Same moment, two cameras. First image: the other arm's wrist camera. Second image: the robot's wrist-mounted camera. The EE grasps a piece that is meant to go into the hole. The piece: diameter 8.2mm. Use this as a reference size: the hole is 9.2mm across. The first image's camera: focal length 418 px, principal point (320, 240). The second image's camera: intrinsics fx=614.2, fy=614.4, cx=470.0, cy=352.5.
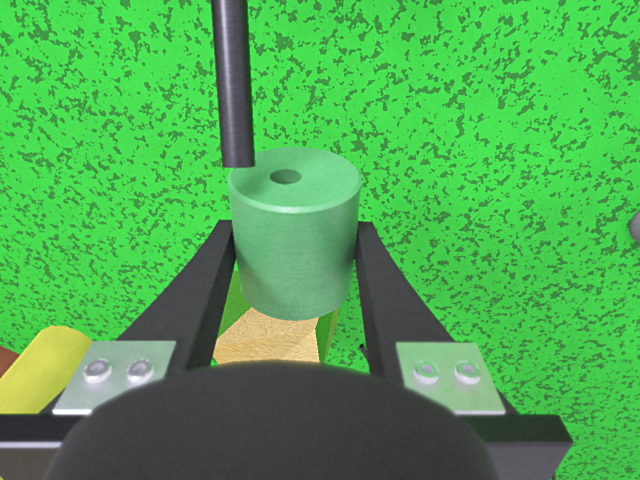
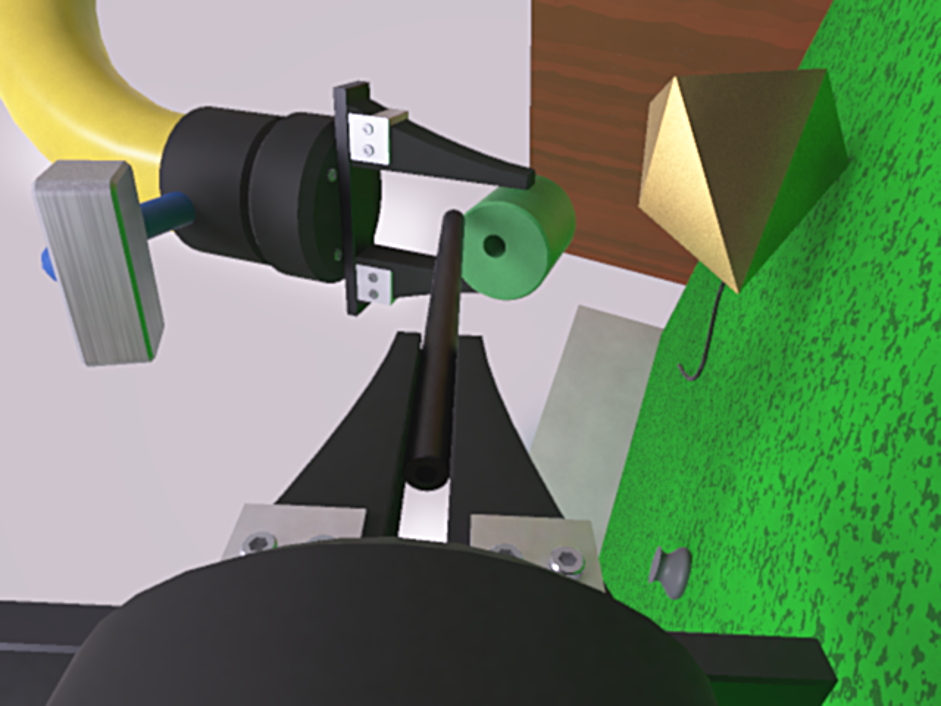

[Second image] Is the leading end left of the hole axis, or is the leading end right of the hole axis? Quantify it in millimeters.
left, 12.2 mm

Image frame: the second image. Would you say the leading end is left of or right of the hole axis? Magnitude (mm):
left, 12.2 mm

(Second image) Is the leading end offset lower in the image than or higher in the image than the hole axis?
higher

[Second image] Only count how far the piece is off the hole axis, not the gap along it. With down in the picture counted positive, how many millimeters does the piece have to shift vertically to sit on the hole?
11.4 mm

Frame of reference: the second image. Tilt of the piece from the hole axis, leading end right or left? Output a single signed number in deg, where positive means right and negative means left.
-21
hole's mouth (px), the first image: (285, 176)
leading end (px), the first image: (238, 166)
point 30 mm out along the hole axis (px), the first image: (282, 67)
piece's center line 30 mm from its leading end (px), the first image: (231, 33)
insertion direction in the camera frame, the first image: [-0.02, 0.80, 0.60]
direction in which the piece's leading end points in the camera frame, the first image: [0.00, 0.96, 0.28]
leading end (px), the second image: (453, 220)
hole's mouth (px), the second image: (494, 246)
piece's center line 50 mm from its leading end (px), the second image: (447, 276)
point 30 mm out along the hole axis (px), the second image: (464, 276)
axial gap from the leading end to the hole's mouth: 9.5 mm
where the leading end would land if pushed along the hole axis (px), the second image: (463, 212)
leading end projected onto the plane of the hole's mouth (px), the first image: (242, 199)
